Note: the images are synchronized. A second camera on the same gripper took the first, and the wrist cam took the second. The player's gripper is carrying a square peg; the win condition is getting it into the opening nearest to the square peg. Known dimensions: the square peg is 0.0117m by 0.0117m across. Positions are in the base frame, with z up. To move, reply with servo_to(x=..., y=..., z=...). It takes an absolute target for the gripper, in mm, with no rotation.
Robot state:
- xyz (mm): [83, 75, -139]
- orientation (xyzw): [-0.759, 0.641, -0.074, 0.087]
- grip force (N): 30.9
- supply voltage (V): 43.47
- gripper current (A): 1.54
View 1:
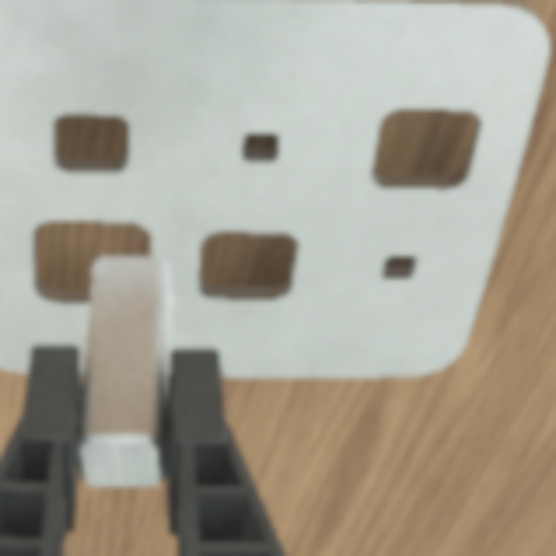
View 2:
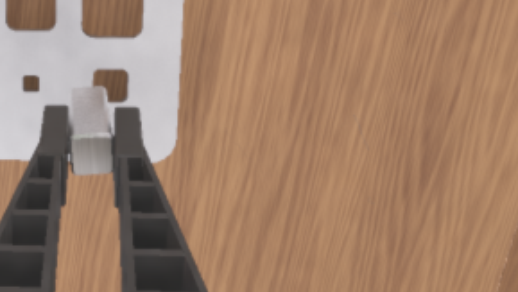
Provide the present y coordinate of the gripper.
75
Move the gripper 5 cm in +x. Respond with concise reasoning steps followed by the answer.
Now at [83, 75, -139]
Move by [50, 0, 0]
x: 83 + 50 = 133
y: 75 + 0 = 75
z: -139 + 0 = -139
Answer: servo_to(x=133, y=75, z=-139)
